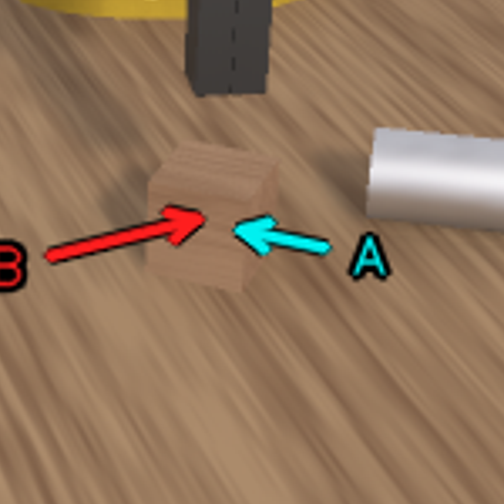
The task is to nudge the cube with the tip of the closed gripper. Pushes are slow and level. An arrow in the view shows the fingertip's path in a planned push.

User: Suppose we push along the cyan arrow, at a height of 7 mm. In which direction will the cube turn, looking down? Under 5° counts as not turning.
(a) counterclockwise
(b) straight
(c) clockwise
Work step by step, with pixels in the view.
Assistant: The push goes from (324, 247) to (240, 230).
In the view, it goes mostly left.
The center of mass is at (212, 214). Projected to the push's height, it's at (211, 238).
The push's line passes above the center of mass.
Pushing left, above the center of mass, turns it counterclockwise.
Answer: a
